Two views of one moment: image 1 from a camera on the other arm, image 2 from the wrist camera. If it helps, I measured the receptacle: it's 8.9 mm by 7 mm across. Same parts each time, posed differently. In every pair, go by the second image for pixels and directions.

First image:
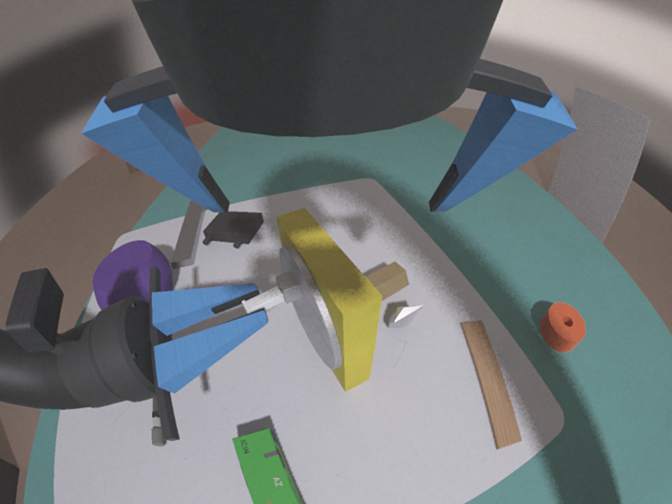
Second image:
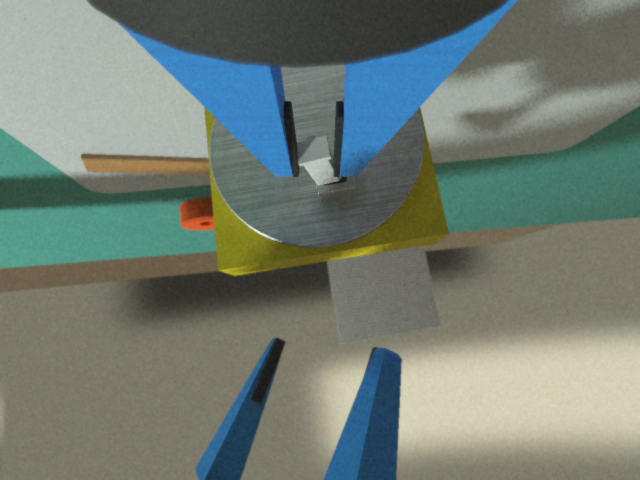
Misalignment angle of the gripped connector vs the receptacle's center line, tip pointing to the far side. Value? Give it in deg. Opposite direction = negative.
1
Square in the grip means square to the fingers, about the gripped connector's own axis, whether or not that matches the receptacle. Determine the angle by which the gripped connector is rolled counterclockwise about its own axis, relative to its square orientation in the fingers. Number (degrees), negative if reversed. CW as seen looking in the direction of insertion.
10
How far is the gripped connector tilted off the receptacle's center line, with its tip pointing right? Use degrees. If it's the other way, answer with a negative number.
7
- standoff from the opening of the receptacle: 0.09 cm

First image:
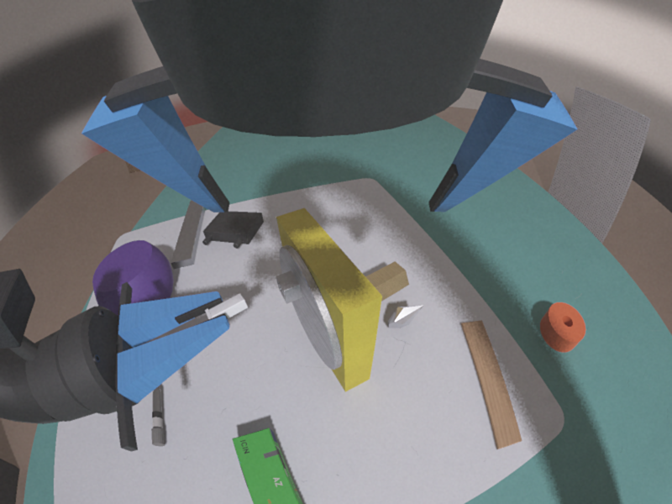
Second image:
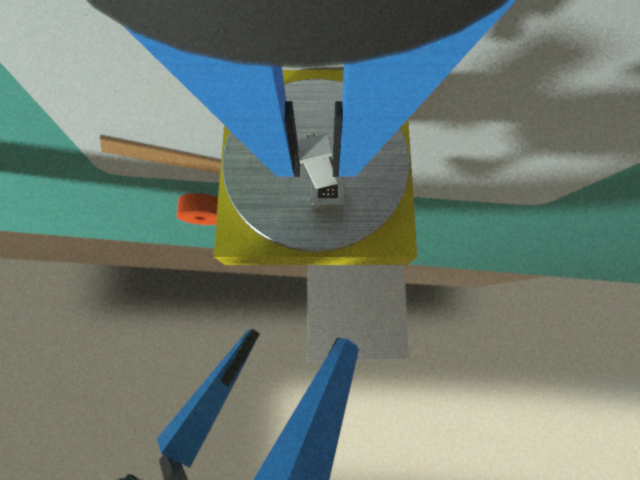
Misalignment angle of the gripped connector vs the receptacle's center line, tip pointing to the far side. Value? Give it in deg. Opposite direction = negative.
-1
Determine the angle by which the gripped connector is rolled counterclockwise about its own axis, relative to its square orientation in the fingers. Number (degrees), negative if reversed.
11
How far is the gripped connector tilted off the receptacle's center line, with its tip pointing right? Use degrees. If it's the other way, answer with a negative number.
9
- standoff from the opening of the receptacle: 2.33 cm

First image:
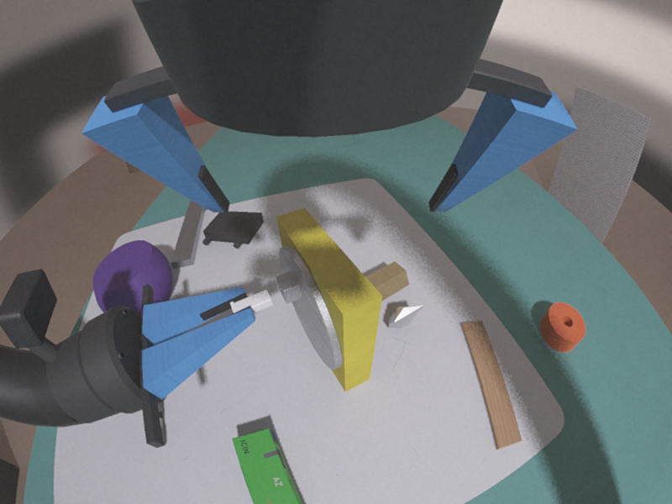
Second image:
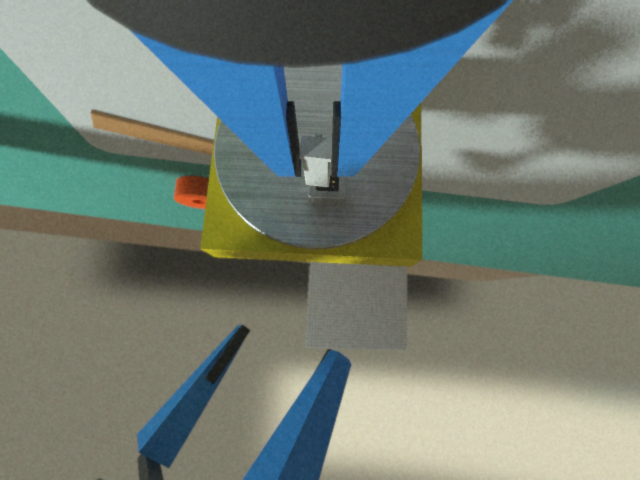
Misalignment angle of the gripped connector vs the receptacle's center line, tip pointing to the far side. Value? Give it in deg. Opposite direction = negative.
-2
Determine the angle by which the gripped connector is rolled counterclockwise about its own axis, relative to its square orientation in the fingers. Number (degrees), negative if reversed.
-7
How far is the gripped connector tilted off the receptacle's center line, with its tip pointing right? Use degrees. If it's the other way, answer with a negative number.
0
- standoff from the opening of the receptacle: 0.80 cm

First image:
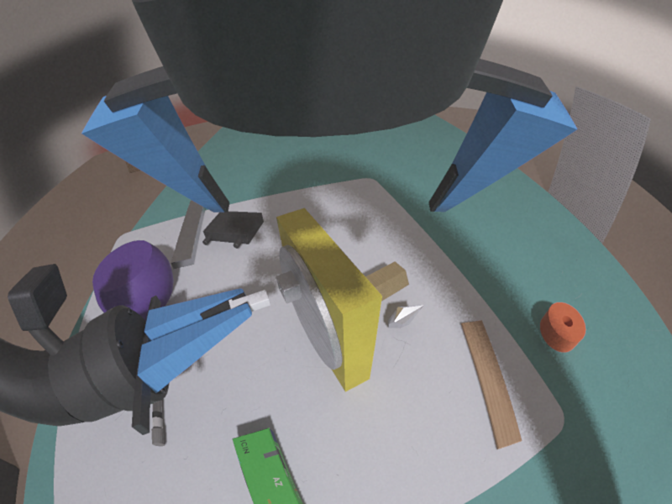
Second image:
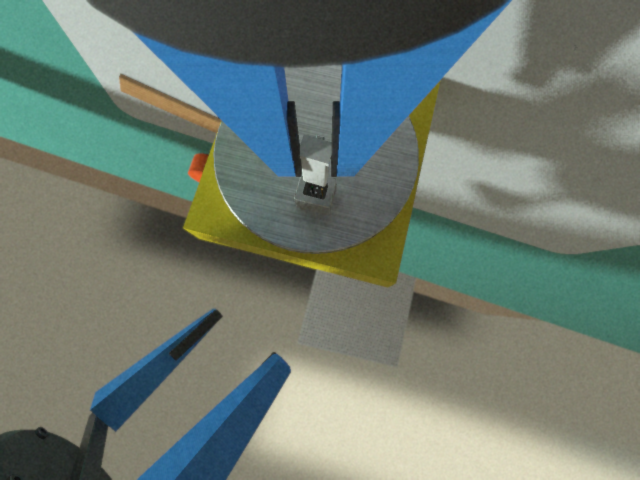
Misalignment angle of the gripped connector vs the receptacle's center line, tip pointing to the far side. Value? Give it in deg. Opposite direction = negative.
2
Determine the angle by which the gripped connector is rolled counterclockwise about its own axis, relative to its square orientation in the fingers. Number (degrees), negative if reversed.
-17
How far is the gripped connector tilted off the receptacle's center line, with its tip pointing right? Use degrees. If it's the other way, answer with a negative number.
-1
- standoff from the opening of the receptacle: 0.90 cm

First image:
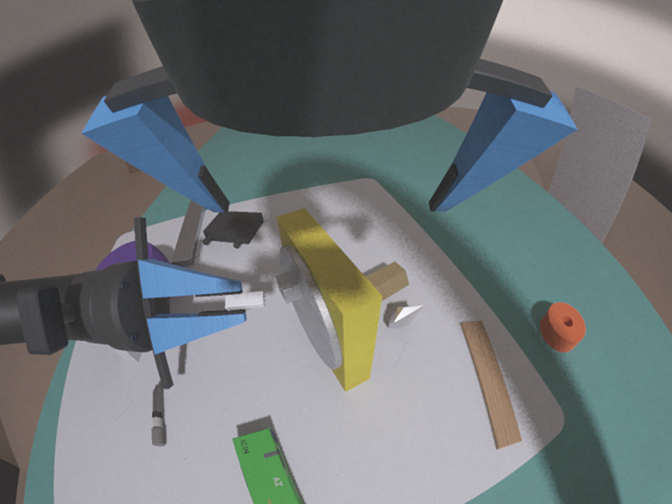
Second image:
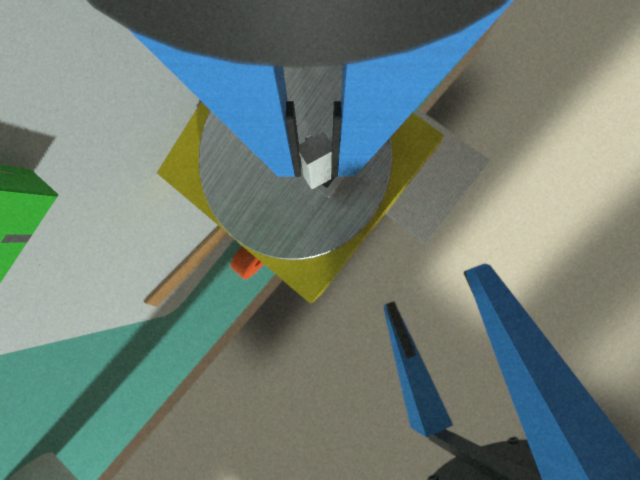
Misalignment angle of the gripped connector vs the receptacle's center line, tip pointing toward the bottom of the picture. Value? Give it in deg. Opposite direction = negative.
17
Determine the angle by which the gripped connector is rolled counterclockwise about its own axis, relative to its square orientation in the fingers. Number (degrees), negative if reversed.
30
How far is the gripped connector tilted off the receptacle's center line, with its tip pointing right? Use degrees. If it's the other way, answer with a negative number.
-13
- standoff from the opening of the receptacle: 1.18 cm

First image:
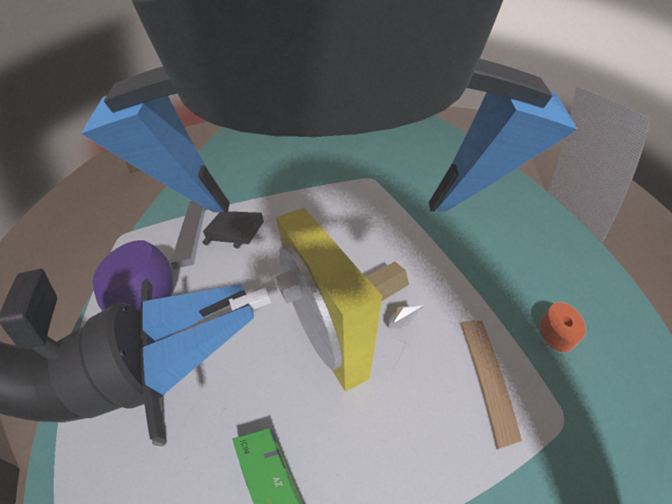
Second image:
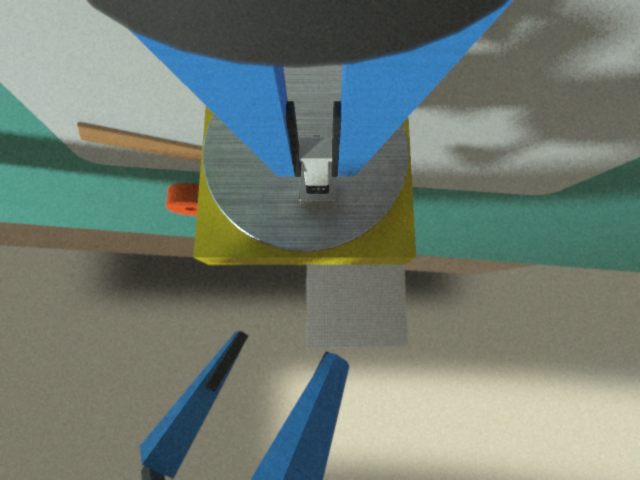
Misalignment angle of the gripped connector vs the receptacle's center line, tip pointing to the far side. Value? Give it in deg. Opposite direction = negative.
0
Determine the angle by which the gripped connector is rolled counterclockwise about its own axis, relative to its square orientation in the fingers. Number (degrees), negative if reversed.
0
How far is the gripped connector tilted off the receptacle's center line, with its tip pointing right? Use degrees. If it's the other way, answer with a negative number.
0
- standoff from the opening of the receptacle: 0.83 cm
